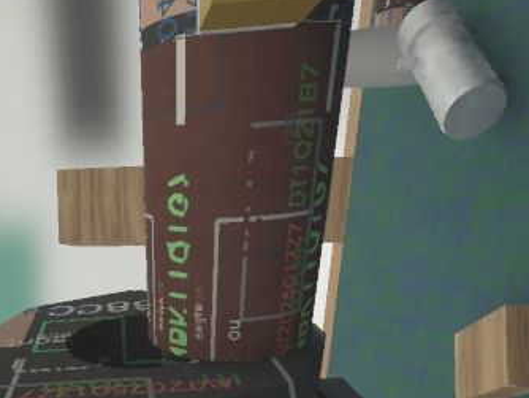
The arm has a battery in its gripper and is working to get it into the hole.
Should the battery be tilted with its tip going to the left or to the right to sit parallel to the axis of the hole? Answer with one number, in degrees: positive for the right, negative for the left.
0

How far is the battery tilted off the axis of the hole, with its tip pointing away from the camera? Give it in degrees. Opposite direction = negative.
0

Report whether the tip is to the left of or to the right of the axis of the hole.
right

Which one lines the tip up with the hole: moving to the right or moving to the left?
left

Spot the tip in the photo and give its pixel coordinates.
[226, 333]

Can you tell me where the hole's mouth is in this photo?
[143, 338]

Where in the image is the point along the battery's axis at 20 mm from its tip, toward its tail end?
[232, 203]

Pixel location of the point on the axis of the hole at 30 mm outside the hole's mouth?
[136, 137]

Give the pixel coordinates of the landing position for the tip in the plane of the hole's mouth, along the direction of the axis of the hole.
[226, 335]

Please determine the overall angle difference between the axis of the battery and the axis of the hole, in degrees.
0
